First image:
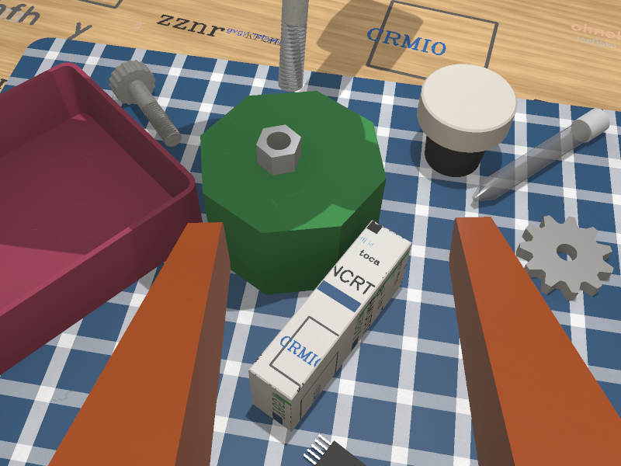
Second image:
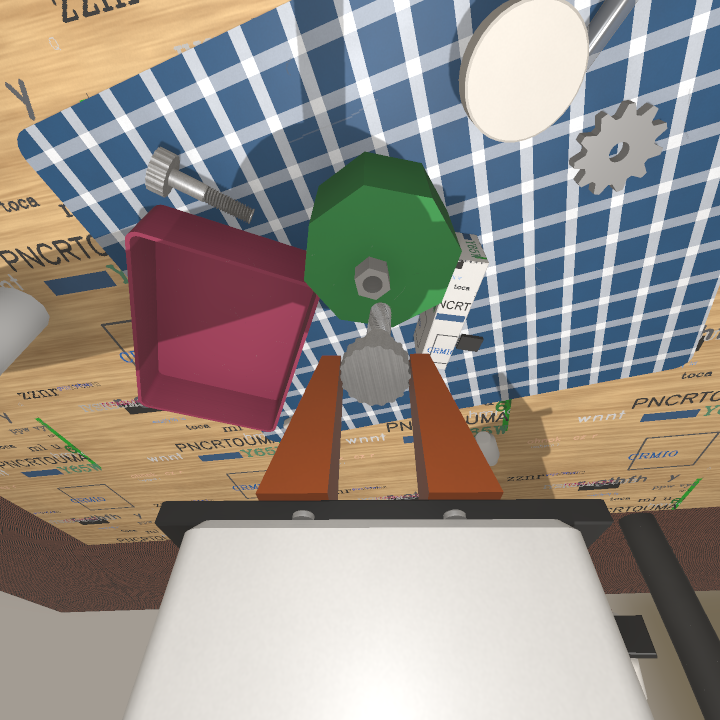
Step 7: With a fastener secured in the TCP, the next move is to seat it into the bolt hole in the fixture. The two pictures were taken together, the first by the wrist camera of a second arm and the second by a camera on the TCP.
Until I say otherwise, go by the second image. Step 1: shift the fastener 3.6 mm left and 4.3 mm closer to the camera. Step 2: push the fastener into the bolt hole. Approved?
No. That move goes the wrong way. Swing the fastener's rear end 3° right and 14° farther from the camera, pivoting on its tip. Shift the fastener 3.6 mm left and 4.3 mm farther from the camera. Then push it straight in.
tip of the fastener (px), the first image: (290, 85)
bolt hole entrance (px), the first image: (278, 140)
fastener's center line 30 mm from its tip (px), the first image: (294, 13)
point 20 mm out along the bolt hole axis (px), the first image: (277, 107)
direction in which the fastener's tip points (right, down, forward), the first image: [-0.07, 0.75, 0.66]
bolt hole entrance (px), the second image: (372, 284)
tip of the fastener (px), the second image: (380, 312)
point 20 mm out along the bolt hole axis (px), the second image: (372, 307)
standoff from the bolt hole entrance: 29.8 mm
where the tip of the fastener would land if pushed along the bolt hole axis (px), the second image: (379, 277)
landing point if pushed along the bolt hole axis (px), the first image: (290, 136)
